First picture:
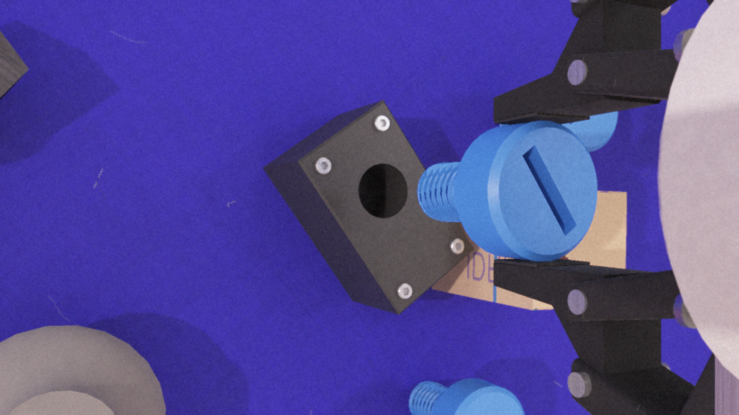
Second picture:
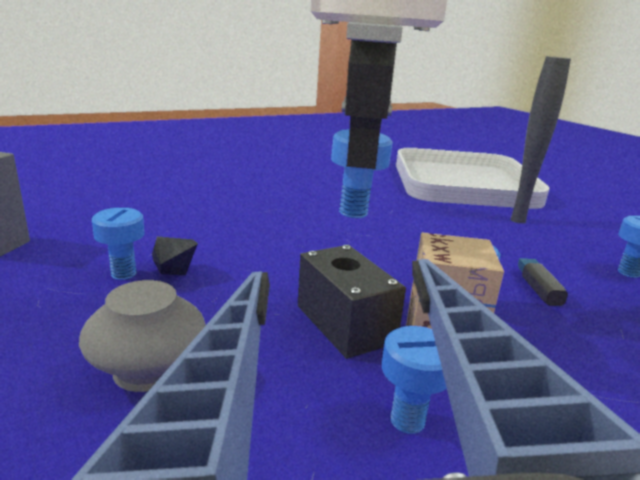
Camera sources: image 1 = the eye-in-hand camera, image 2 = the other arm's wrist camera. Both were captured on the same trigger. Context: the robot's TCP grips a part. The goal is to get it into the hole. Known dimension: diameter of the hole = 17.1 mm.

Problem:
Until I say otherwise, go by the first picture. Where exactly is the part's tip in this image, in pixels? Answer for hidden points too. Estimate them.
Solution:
(441, 191)
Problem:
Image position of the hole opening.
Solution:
(383, 190)
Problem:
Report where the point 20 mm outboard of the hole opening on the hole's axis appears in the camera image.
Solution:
(414, 189)
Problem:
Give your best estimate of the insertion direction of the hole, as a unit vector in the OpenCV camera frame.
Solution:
[-0.43, 0.00, 0.90]
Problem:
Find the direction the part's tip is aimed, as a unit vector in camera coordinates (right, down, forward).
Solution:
[-0.45, -0.02, 0.89]
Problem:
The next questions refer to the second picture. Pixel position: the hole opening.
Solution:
(345, 263)
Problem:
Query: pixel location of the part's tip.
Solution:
(353, 213)
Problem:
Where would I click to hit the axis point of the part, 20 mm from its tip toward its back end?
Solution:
(357, 178)
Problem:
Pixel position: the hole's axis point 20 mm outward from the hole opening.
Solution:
(348, 232)
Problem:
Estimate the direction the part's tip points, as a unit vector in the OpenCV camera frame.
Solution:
[-0.09, 0.90, 0.43]
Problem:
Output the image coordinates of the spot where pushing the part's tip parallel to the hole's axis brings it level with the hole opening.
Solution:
(348, 265)
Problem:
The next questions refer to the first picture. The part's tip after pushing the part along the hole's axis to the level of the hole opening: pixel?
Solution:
(387, 194)
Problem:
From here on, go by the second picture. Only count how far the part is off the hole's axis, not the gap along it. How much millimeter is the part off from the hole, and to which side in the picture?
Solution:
1.4 mm to the right
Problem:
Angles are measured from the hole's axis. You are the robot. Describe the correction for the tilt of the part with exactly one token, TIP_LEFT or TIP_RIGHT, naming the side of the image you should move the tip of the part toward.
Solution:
TIP_RIGHT
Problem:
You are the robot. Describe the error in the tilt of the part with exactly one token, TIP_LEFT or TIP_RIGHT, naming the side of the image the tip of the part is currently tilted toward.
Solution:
TIP_LEFT
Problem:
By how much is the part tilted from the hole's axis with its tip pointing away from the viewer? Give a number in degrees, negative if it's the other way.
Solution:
1
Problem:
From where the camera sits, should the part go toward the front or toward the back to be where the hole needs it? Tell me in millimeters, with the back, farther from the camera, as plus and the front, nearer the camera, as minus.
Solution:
+1.1 mm
